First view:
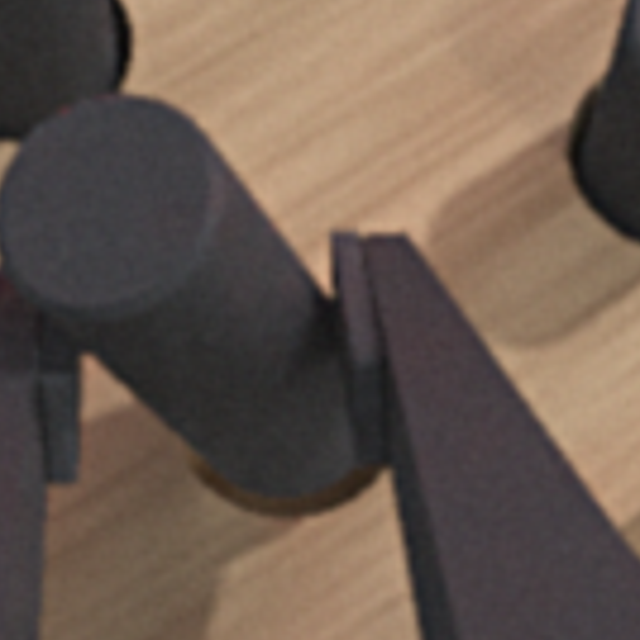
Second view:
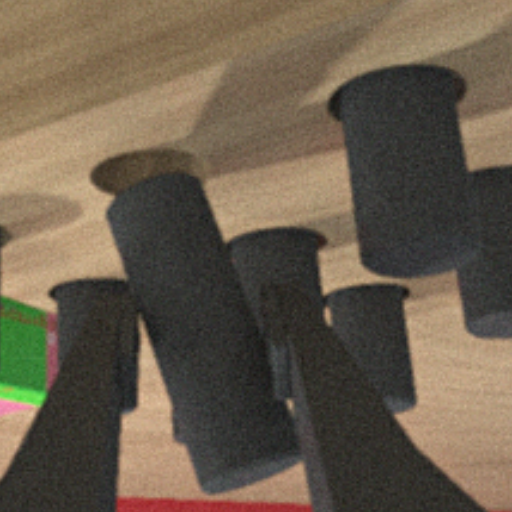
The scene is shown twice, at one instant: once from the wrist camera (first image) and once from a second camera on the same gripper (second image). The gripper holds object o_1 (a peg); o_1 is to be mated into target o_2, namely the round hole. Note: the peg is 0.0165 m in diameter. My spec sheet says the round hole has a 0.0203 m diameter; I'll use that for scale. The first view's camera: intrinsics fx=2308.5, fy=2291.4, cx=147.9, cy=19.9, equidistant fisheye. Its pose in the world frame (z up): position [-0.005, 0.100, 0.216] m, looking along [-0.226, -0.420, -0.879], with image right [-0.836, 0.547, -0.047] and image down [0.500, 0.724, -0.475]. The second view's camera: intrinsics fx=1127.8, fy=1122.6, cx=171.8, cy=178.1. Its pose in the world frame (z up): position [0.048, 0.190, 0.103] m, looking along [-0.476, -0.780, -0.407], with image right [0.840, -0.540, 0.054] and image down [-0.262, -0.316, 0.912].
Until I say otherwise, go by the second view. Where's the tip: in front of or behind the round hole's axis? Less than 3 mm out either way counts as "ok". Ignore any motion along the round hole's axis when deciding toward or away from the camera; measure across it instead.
ok

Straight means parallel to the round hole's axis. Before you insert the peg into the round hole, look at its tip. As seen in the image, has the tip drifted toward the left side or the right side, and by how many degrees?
The left side, 16 degrees

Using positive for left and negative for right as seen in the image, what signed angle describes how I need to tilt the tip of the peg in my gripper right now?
-16°
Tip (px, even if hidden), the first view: x=290, y=406
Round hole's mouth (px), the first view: x=289, y=406
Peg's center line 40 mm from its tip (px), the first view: x=136, y=238
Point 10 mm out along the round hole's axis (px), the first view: x=290, y=368
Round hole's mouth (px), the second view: x=151, y=175
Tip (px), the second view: x=152, y=195
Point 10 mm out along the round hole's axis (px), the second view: x=154, y=232
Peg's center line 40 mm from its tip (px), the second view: x=239, y=430
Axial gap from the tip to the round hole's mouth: 4.2 mm
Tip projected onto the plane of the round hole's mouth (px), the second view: x=151, y=171
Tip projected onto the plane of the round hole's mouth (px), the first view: x=290, y=422

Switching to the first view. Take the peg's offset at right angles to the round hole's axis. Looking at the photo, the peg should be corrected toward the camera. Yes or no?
No
